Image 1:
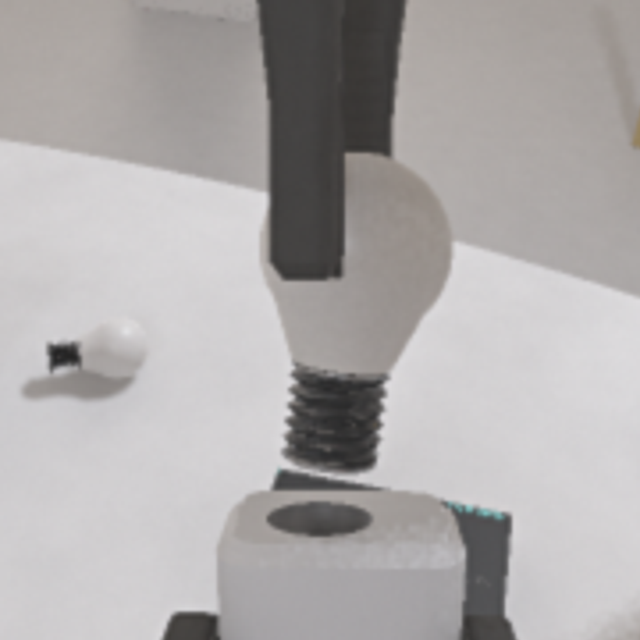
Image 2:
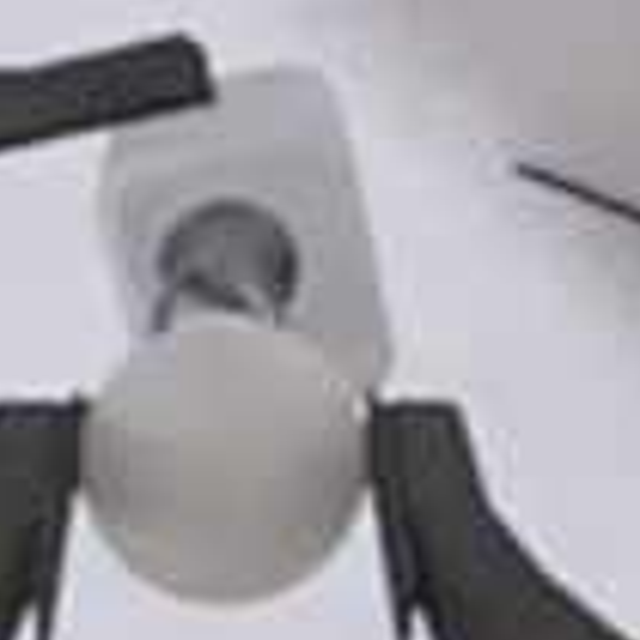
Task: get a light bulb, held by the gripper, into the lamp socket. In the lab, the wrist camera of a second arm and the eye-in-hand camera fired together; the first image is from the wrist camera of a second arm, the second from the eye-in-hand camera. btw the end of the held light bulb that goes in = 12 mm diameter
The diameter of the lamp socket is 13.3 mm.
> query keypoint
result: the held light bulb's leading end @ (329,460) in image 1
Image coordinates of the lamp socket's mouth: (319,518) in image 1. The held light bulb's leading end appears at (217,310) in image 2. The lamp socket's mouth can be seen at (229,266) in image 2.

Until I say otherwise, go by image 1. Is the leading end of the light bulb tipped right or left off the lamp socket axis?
left

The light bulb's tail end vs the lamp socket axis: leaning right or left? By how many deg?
right, 7 deg

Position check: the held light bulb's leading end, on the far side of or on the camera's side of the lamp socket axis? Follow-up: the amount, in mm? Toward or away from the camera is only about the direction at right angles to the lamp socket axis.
camera's side, 1.4 mm

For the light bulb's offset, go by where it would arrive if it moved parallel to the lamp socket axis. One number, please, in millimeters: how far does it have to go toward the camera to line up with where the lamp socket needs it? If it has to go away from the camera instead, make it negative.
-1.4 mm

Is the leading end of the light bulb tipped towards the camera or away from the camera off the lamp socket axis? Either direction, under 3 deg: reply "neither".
neither

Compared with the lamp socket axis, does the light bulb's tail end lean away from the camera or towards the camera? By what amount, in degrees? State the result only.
0 deg
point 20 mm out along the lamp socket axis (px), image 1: (320,359)
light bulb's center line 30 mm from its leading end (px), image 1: (360,211)
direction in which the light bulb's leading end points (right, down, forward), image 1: [-0.12, 0.92, 0.38]
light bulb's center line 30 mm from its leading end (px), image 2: (225,494)
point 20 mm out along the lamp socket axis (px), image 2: (230,345)
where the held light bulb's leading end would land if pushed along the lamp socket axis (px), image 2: (218,281)
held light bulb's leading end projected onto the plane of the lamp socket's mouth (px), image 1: (329,521)
